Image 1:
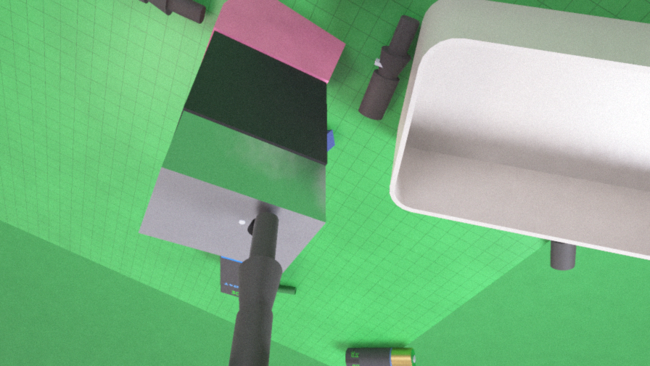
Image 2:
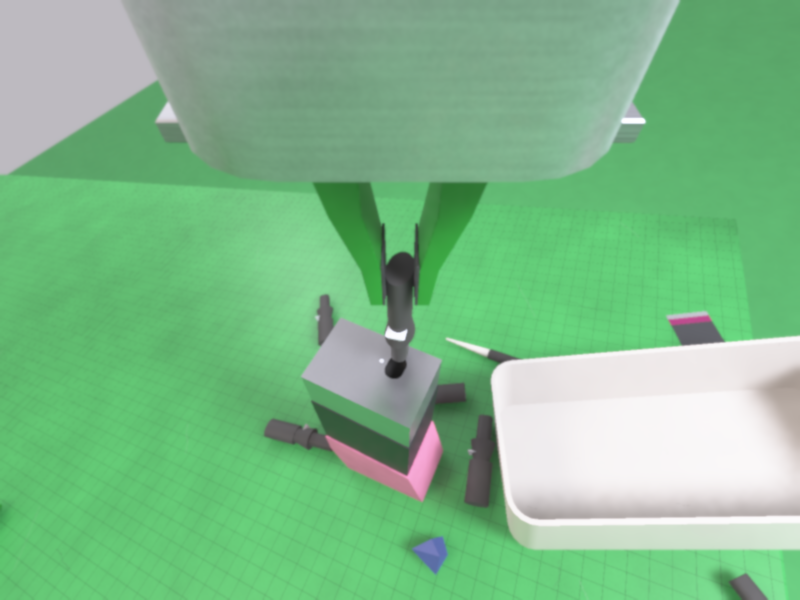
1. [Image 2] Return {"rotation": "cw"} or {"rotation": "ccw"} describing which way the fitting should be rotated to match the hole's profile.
{"rotation": "cw"}
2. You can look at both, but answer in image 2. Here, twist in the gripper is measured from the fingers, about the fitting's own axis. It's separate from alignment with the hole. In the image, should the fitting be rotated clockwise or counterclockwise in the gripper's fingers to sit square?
counterclockwise
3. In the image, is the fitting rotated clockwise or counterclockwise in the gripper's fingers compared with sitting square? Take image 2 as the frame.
clockwise
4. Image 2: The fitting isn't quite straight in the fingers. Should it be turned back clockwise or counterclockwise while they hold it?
It should be turned back counterclockwise, 13 degrees.
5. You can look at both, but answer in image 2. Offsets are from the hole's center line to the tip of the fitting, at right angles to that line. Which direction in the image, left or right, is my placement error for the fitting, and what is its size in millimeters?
Right, 2.1 mm
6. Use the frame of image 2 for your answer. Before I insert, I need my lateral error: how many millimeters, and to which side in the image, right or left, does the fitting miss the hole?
2.1 mm, right
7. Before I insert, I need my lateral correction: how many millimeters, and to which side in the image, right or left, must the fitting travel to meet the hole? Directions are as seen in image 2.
2.1 mm, left
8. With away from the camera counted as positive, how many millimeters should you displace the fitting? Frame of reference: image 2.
-6.5 mm
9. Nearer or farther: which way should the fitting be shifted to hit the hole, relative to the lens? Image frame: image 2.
Nearer
